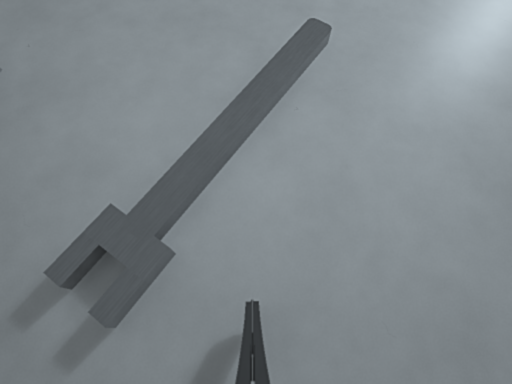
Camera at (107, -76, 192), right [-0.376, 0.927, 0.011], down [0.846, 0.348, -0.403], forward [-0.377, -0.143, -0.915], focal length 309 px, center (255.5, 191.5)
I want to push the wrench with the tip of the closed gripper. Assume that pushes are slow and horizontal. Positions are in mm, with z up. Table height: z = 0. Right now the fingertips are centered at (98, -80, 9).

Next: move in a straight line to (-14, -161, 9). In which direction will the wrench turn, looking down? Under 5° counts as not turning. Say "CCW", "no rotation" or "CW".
no rotation

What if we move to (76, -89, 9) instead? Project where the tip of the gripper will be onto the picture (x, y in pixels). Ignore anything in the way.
(252, 265)
